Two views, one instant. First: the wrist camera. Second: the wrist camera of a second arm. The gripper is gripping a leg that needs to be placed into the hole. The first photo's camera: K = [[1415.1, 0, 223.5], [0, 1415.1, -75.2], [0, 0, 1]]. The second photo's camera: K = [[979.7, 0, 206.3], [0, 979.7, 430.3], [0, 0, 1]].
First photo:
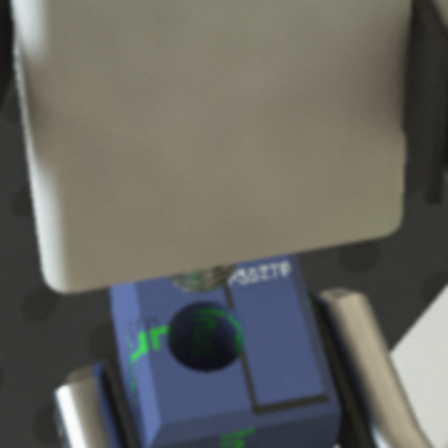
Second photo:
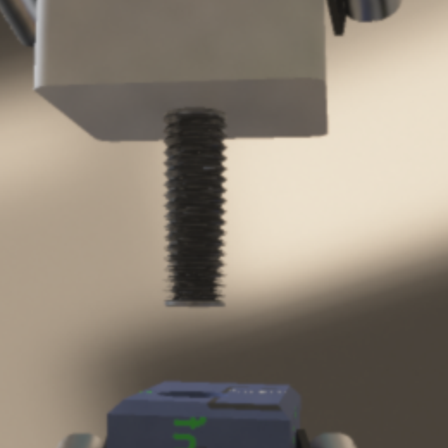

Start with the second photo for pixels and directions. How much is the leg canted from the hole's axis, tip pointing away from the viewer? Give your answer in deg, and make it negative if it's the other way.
-1

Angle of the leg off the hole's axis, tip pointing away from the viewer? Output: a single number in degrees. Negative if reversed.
-1

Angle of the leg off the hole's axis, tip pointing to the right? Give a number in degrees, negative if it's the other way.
1

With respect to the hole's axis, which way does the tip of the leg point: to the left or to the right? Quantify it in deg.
Right, 1°

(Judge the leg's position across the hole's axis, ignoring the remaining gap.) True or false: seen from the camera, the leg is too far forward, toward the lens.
False

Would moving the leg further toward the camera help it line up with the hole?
Yes
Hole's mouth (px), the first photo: (206, 336)
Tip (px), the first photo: (200, 262)
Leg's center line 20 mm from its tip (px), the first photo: (196, 143)
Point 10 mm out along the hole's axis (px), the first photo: (207, 286)
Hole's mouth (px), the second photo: (192, 394)
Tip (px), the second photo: (195, 306)
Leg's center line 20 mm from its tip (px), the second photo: (195, 141)
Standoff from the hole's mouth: 10.7 mm
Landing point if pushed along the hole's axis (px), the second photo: (193, 392)
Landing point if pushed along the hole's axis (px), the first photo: (199, 316)

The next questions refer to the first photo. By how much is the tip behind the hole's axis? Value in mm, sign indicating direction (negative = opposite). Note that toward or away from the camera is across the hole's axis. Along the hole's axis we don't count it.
2.4
